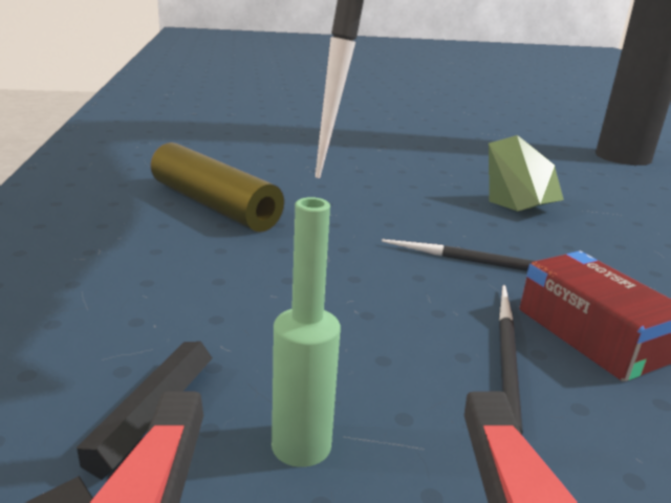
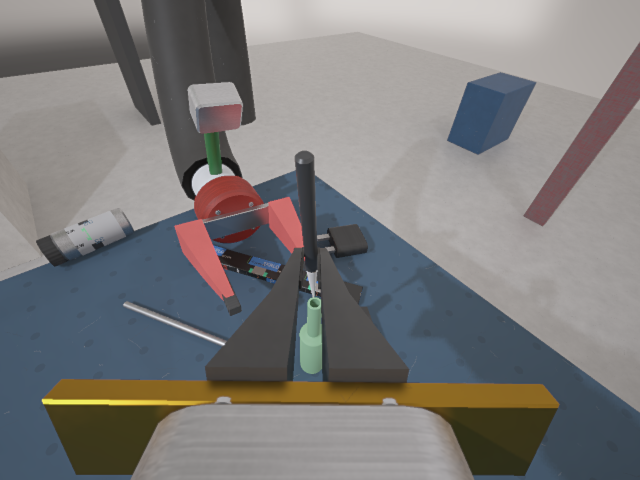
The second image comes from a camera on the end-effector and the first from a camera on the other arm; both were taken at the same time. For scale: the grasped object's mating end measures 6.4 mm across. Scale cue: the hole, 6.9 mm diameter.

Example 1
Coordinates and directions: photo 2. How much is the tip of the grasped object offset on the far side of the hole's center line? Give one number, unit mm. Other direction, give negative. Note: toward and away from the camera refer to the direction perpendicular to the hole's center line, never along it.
-0.3
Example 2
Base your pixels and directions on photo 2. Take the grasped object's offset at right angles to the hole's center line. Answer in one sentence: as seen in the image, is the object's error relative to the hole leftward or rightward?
Its error is leftward.
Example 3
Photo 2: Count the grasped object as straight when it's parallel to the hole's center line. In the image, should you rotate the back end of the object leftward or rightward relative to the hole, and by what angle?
Rightward, 3°
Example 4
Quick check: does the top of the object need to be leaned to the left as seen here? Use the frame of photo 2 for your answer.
No.
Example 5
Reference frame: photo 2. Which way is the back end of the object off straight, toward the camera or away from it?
Toward the camera, by 10°.
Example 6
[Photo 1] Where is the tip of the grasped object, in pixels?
(317, 177)
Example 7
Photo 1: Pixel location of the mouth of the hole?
(312, 203)
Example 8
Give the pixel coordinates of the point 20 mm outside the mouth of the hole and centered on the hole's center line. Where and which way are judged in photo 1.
(315, 134)
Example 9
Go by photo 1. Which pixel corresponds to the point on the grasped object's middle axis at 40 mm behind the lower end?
(345, 26)
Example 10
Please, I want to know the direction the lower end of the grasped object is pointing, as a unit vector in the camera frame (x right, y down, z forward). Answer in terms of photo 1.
[-0.19, 0.93, 0.32]
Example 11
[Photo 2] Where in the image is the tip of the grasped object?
(313, 296)
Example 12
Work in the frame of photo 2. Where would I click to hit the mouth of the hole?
(314, 303)
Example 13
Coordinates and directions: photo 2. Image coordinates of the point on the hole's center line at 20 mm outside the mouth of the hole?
(315, 284)
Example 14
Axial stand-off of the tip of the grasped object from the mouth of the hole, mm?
8.0 mm
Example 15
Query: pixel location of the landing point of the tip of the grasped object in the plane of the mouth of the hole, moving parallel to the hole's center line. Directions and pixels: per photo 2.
(313, 303)
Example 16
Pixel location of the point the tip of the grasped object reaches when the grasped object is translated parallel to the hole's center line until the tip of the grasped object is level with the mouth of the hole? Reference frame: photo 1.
(316, 203)
